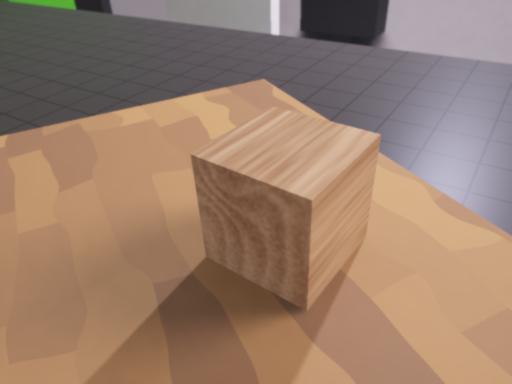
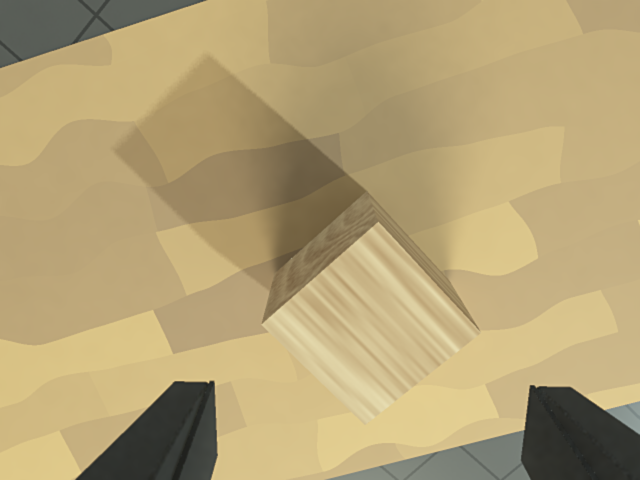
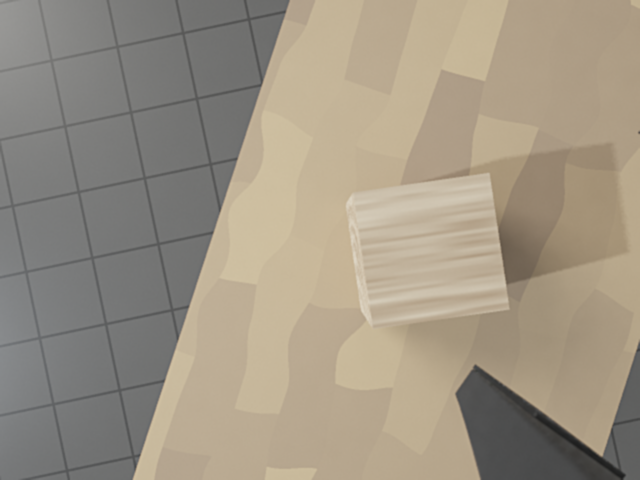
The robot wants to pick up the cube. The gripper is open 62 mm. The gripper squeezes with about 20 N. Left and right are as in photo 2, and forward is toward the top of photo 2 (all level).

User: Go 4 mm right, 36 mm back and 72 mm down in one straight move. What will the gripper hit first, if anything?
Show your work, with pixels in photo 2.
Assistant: Path of the gripper's tip: [370, 420] to [363, 392]
Height above the table: 131 mm to 59 mm
Nothing is in the way.
Answer: Nothing
